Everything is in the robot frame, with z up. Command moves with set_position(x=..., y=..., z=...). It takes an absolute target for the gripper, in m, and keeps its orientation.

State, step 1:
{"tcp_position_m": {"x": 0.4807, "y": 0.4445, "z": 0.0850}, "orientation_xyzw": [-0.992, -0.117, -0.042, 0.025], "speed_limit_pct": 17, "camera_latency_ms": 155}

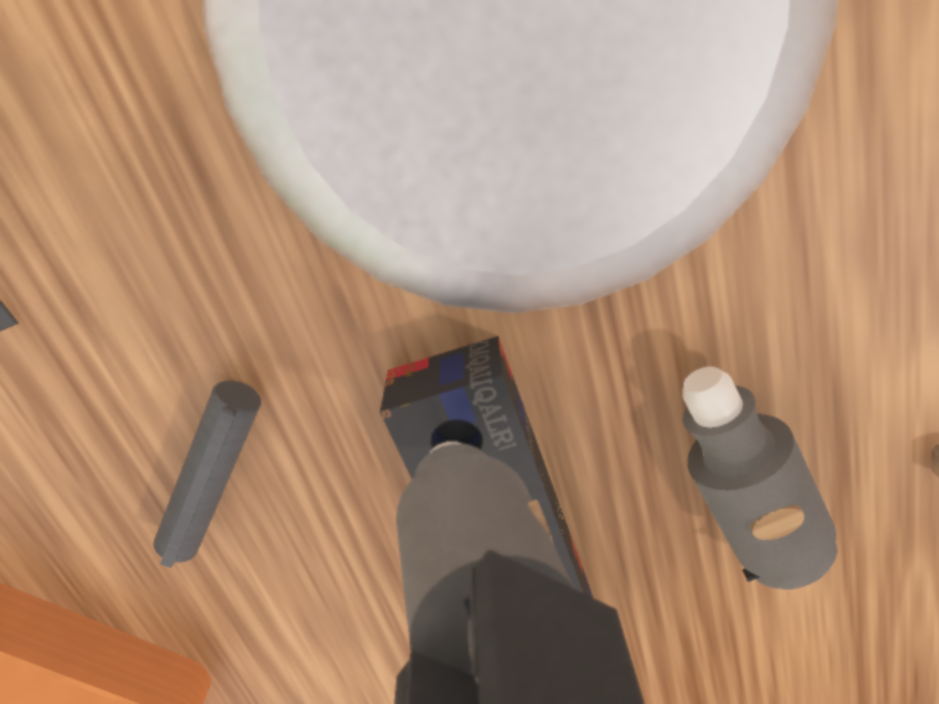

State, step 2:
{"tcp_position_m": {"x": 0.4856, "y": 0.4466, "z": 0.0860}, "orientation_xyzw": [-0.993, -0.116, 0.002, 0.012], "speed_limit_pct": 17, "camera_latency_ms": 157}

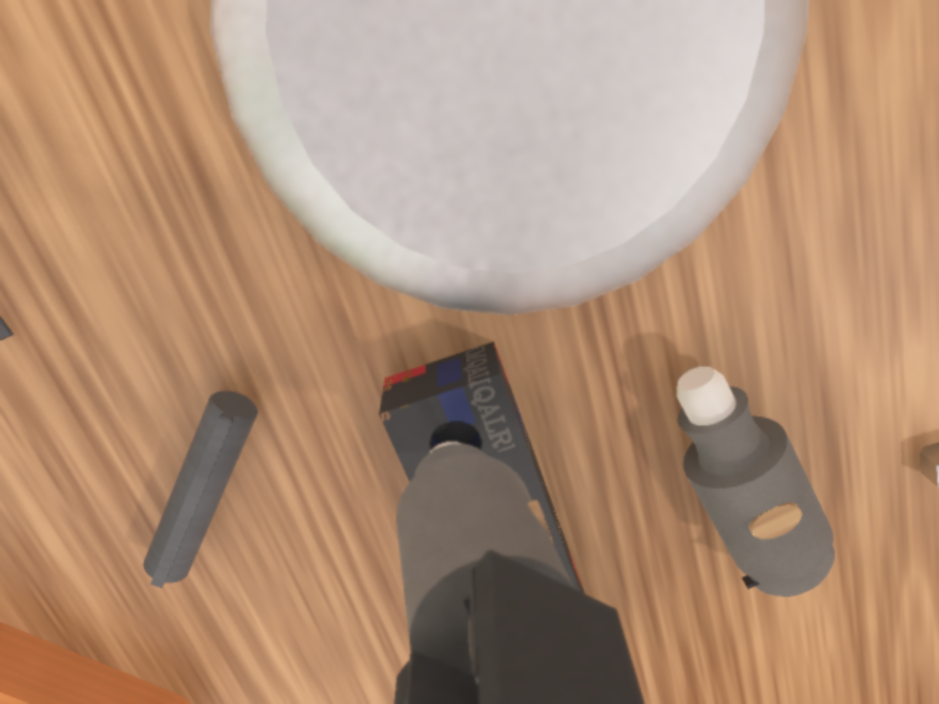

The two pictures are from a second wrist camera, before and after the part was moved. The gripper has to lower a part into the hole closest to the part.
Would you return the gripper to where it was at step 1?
set_position(x=0.4807, y=0.4445, z=0.0850)
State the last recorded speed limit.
17%
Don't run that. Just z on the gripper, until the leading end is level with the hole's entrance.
set_position(x=0.4856, y=0.4466, z=0.0783)
